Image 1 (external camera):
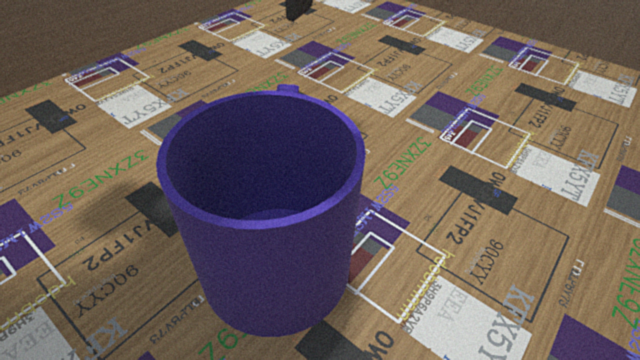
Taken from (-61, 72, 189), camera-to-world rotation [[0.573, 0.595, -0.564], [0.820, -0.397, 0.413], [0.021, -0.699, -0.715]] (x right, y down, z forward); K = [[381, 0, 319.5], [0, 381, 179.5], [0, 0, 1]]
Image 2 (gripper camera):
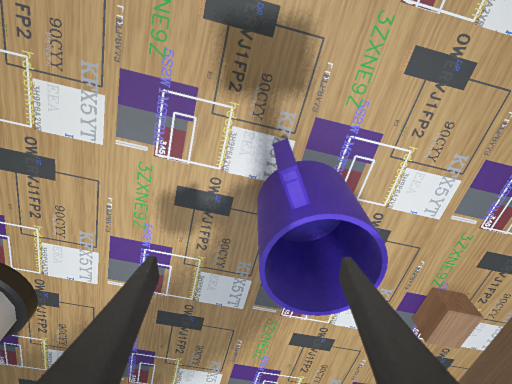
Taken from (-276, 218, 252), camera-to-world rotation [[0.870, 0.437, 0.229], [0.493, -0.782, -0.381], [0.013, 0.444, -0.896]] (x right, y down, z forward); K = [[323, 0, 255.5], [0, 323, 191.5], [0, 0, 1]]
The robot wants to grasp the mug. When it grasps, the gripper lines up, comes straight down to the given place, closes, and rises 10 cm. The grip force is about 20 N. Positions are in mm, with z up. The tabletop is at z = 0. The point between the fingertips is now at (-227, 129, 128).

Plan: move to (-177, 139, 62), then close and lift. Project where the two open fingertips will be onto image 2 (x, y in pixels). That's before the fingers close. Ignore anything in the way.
(257, 221) and (384, 222)

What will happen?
It's held firmly, and lifts cleanly.
